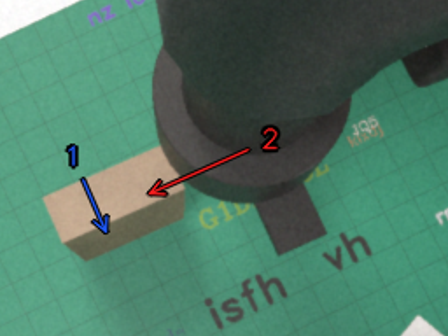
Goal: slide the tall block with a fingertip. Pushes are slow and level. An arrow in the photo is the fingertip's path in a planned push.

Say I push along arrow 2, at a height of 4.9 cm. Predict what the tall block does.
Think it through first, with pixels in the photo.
The push goes from (248, 149) to (149, 193).
In the photo, it goes mostly left.
The center of mass is at (121, 209).
The push's line passes through the center of mass.
Pushing left, through the center of mass, slides it with almost no turn.
Answer: It slides along with almost no turn.
